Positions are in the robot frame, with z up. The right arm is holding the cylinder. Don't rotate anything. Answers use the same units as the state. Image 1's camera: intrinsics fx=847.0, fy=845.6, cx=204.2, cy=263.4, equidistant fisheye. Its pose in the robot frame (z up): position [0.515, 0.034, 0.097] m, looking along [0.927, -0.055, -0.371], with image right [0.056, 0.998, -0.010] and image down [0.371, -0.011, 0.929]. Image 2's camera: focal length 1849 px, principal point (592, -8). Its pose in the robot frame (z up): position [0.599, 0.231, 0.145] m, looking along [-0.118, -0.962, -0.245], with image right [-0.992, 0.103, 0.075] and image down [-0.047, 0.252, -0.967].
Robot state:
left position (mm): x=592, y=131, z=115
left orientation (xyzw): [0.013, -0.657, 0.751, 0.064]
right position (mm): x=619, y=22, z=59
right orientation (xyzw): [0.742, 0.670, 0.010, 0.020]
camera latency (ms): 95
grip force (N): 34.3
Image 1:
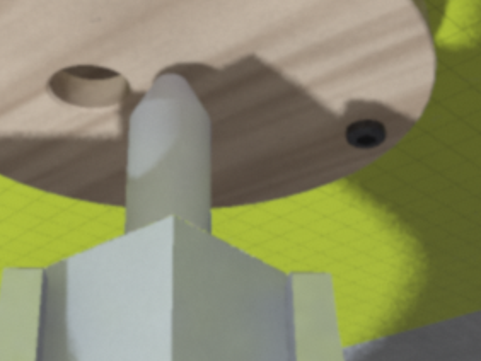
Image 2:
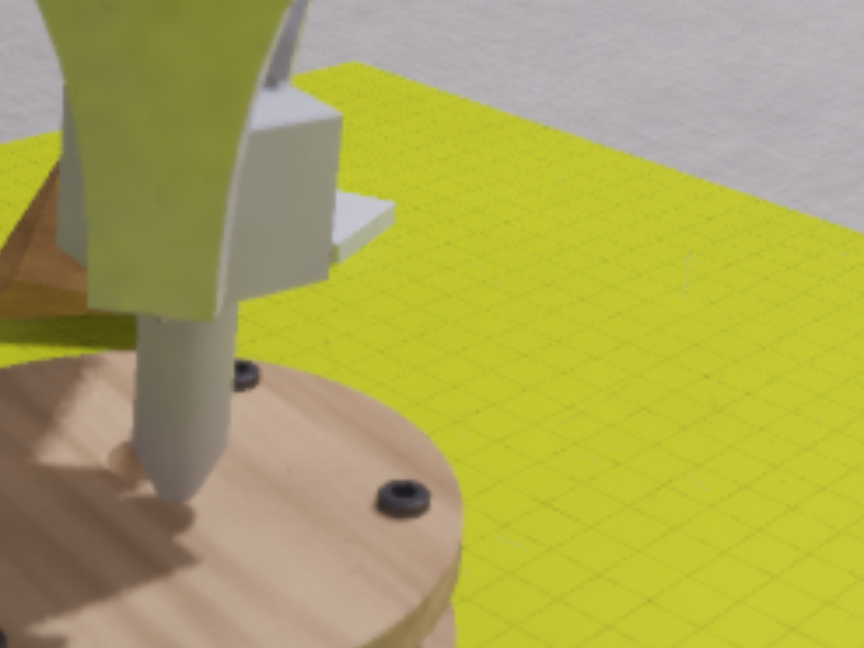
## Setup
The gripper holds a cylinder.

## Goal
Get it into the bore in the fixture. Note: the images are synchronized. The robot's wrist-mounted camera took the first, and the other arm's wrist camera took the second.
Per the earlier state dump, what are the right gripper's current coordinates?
x=619, y=22, z=59

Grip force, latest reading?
34.3 N

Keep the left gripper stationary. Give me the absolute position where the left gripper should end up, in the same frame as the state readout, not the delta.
x=592, y=131, z=115
